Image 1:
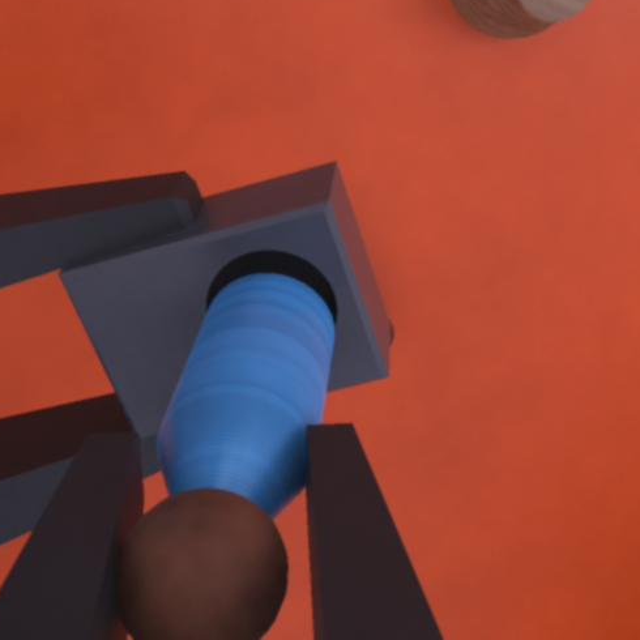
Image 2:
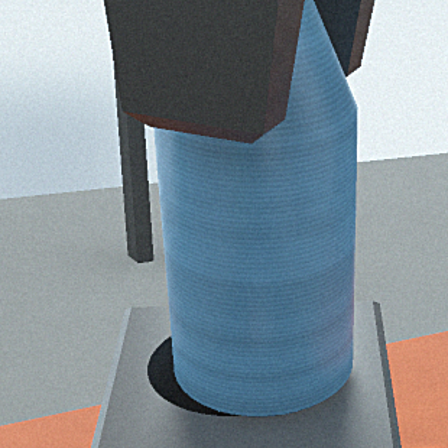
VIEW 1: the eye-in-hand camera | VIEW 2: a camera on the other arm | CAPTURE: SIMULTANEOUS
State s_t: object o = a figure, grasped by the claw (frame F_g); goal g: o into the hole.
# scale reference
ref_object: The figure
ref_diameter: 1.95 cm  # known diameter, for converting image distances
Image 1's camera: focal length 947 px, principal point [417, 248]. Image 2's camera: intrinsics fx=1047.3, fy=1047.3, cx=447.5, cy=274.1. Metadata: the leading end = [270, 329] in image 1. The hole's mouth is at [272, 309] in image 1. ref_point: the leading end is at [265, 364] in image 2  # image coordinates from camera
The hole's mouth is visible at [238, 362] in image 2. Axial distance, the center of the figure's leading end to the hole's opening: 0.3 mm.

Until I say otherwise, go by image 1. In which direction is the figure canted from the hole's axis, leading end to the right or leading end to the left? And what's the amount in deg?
1° right
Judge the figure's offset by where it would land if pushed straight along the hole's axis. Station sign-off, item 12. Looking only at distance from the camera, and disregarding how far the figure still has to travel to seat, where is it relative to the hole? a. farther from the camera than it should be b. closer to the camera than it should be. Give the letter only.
a
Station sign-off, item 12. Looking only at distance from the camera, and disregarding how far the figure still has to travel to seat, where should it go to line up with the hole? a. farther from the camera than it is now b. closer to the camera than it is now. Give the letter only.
b
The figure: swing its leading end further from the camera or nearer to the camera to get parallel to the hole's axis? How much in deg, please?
1° further
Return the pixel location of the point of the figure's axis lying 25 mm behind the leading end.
[243, 426]
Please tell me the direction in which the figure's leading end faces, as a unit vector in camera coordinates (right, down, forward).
[0.00, -0.42, 0.91]
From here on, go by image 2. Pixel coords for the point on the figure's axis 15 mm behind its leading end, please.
[261, 247]
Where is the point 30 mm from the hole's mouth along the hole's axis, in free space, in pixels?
[223, 108]
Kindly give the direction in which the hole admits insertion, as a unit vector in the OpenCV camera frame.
[-0.05, 0.87, 0.49]
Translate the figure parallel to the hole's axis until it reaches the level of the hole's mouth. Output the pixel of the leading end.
[265, 367]
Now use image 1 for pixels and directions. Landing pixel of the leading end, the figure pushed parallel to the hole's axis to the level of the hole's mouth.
[271, 328]
